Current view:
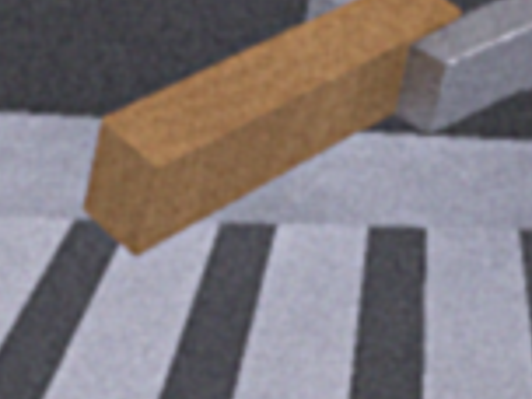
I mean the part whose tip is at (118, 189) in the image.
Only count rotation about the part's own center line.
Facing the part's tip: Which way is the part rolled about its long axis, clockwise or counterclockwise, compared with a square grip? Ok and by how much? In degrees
clockwise, 9°
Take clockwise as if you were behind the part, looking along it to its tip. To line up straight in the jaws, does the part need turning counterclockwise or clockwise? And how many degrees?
clockwise, 9°
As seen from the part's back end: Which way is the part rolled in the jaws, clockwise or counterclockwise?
counterclockwise
